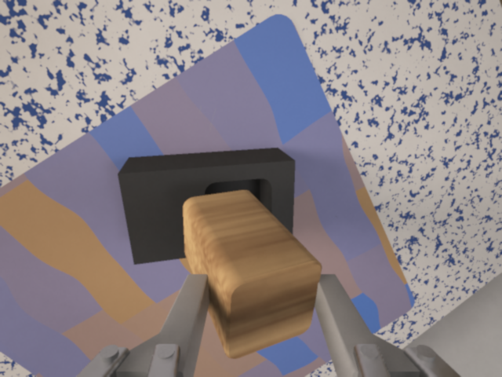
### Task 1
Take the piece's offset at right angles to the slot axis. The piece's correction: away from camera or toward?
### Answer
Away from the camera.
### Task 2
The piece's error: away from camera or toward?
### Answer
Toward the camera.
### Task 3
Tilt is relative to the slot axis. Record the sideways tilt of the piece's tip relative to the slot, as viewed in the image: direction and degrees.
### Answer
Left, 11°
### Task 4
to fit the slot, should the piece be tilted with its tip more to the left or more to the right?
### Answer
right
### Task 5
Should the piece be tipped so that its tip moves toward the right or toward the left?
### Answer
Its tip should move toward the right.
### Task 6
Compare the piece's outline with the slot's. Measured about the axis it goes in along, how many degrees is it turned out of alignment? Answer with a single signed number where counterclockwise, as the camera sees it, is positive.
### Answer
-3 degrees
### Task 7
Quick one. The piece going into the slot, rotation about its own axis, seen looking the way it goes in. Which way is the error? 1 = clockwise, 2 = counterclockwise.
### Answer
1
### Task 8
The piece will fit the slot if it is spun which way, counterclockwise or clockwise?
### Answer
counterclockwise
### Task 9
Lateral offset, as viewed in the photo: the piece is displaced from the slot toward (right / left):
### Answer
Left
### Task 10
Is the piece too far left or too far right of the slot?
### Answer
left
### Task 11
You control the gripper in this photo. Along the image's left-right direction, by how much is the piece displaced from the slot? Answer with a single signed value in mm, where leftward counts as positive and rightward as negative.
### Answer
+14 mm
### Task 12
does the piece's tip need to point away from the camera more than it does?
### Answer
yes
